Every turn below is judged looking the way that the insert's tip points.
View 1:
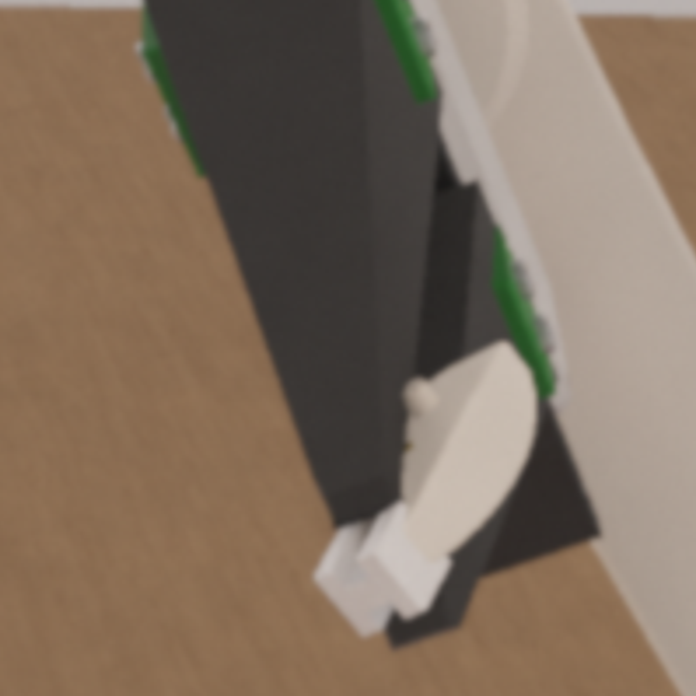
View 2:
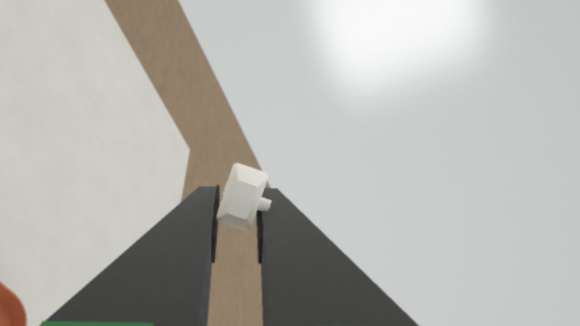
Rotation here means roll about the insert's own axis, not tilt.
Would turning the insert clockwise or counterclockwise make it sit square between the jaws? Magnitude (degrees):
counterclockwise, 17 deg
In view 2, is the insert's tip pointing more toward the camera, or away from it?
away
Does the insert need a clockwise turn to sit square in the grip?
no
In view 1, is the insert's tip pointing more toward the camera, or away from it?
toward
